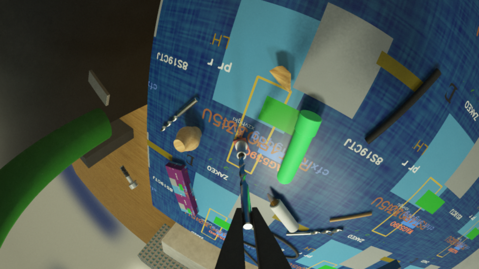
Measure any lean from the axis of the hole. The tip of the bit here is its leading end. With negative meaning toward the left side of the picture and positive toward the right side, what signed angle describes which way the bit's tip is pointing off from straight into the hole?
-2°
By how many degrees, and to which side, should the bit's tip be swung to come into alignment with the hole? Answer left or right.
2 degrees, right
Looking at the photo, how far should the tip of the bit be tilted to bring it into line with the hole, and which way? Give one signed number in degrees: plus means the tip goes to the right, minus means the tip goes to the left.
2°
